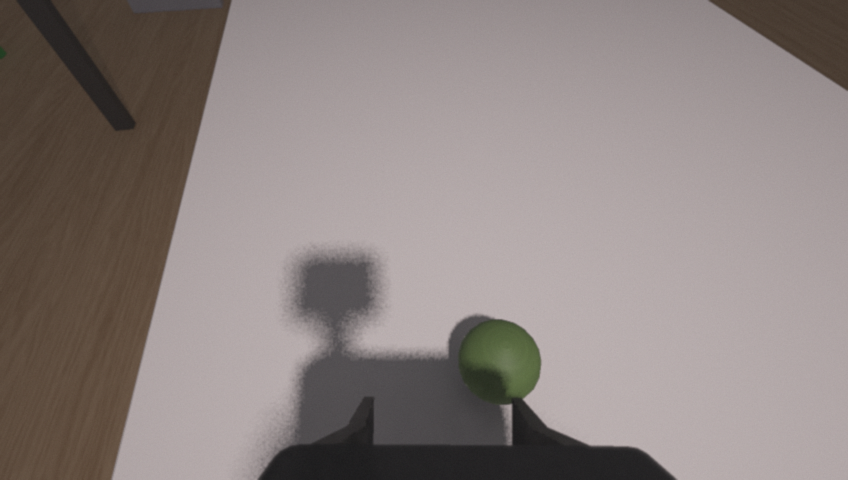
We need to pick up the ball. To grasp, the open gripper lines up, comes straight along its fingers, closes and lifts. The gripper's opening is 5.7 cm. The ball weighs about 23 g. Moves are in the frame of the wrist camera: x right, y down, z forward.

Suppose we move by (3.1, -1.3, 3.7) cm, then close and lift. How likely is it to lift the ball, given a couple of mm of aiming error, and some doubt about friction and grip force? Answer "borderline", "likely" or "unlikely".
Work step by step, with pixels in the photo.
Open fingertips: (444, 360) and (555, 361)
Their height above the table: 2.1 cm
Way in: clear.
The fingers overlap it by 2.1 cm from their tips.
Width at the pads: 4.1 cm
Once gripped, the pads press on it head-on.
Weight: about 23 g
Center of mass: (498, 360)
The pads can hold that.
Answer: likely
